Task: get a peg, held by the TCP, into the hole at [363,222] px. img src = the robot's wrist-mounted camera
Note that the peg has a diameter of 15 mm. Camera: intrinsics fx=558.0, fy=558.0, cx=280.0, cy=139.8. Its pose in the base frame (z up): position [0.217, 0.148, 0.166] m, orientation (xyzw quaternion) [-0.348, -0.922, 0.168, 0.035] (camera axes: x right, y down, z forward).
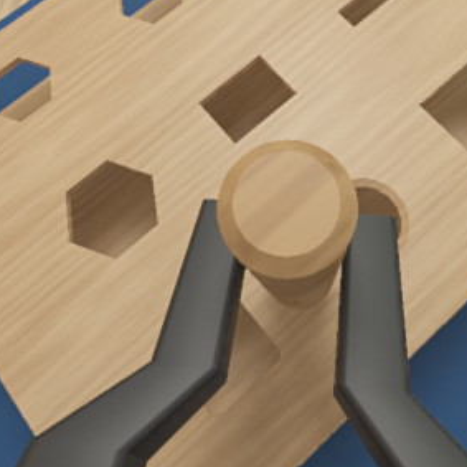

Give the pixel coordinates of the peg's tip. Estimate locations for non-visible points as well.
(299, 274)
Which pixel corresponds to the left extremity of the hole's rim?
(325, 222)
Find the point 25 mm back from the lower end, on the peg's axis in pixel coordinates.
(296, 258)
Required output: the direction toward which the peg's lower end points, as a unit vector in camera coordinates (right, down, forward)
[0.05, 0.33, 0.94]
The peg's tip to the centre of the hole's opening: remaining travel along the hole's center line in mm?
Can't tell exactly from nearly end-on: probably 0 to 12 mm. A look from the side would settle it.
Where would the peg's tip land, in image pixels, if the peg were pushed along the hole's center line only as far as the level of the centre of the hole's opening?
(299, 276)
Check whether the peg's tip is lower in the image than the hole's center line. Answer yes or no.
yes
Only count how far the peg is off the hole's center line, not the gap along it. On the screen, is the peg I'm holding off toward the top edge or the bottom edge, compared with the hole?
bottom
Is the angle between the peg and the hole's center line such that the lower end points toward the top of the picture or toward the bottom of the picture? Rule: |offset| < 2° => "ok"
ok
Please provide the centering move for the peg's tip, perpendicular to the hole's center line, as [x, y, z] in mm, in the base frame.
[-19.3, 0.6, 0.0]
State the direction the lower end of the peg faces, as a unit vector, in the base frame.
[0.00, 0.00, -1.00]
